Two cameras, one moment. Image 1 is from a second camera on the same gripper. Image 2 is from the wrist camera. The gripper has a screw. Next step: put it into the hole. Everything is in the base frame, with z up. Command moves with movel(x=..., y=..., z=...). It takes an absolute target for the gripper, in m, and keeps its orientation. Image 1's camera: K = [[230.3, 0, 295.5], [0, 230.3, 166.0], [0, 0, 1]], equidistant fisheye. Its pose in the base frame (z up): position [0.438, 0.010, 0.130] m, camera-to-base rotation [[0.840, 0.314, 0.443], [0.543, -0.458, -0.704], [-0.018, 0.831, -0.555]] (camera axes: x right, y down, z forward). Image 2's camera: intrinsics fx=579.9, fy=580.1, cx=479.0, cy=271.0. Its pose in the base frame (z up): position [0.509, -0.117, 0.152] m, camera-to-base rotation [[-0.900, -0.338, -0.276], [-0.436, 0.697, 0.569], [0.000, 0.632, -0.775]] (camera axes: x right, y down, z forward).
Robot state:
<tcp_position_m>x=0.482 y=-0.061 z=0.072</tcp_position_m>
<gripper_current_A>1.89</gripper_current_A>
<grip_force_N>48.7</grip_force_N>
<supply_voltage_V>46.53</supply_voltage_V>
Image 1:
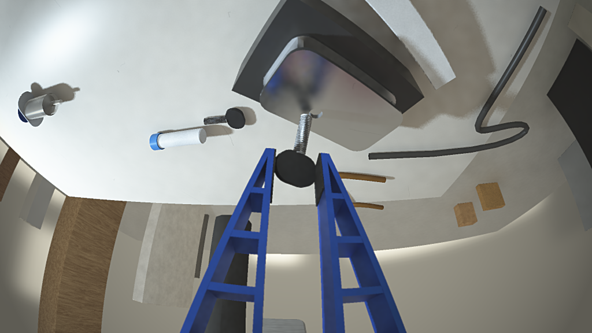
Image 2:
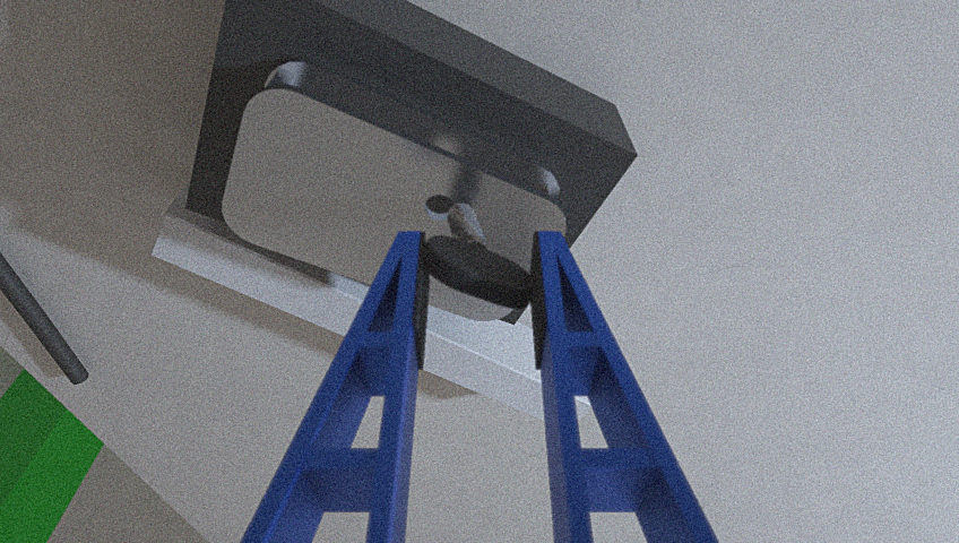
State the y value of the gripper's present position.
-0.061
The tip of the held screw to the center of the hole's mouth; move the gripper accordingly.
movel(x=0.486, y=-0.059, z=0.069)
